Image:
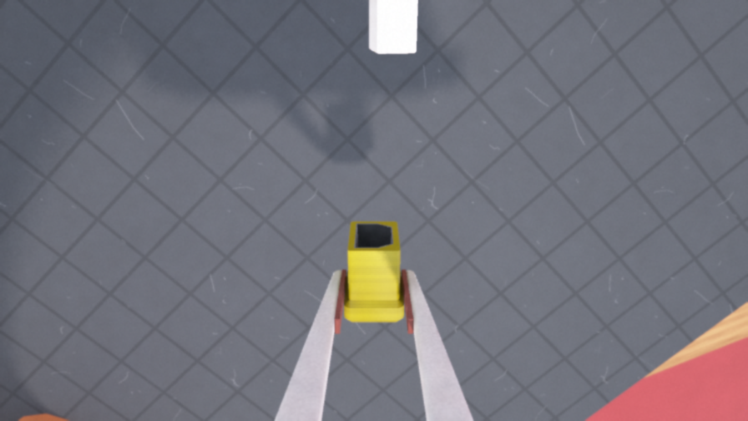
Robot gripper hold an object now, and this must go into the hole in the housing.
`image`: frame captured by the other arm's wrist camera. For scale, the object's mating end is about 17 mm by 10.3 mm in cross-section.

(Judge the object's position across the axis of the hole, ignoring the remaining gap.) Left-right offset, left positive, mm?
-4.9 mm

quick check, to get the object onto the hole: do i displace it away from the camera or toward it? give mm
toward the camera, 2.1 mm

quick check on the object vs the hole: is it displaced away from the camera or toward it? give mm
away from the camera, 2.1 mm

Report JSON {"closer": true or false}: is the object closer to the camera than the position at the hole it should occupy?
{"closer": false}
